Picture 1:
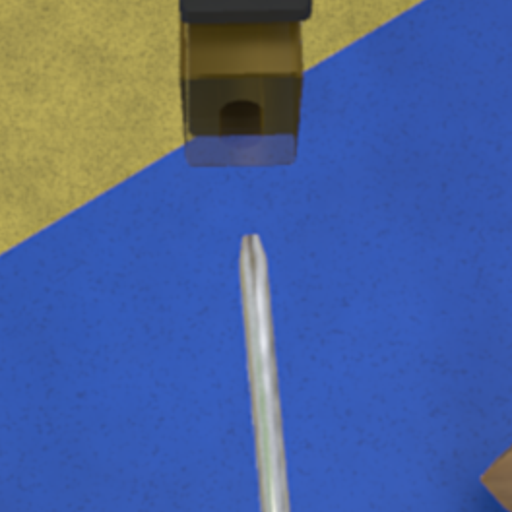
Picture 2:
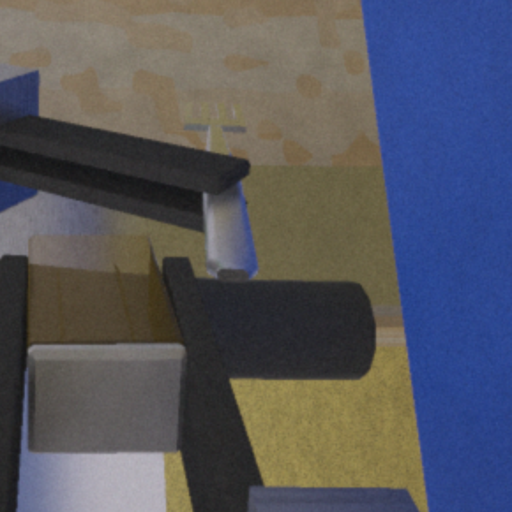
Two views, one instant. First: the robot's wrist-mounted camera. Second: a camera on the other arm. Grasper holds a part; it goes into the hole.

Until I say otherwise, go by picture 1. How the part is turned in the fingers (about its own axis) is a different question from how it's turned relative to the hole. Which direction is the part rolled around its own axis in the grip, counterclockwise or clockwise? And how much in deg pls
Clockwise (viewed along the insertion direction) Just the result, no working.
1° clockwise
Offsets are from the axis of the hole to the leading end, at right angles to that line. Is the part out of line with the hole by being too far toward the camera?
No
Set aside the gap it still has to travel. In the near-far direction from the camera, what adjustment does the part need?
Move it nearer the camera.
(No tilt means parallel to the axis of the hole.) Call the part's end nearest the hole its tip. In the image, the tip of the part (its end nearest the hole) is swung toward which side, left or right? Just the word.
left
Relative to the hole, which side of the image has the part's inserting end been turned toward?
Left
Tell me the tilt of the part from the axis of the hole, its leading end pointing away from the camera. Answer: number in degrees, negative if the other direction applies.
-10
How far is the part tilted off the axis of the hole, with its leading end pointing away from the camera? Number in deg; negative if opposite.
-10
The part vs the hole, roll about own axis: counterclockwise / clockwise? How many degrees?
0°
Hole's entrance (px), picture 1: (241, 125)
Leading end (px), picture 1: (250, 240)
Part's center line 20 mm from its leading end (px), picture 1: (262, 369)
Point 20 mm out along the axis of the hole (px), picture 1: (245, 262)
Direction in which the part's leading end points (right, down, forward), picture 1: [-0.08, -0.98, 0.18]
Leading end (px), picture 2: (233, 275)
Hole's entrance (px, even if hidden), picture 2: (88, 276)
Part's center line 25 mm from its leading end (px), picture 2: (227, 230)
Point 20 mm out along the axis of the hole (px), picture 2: (81, 231)
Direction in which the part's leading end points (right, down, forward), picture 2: [-0.13, 0.20, -0.97]
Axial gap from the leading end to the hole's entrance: 3 mm
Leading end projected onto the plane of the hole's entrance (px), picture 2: (237, 283)
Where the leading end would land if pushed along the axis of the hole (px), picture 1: (249, 221)
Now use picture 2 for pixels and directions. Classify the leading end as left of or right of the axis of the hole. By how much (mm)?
23 mm right
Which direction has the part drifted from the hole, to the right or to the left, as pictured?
It has drifted to the right.
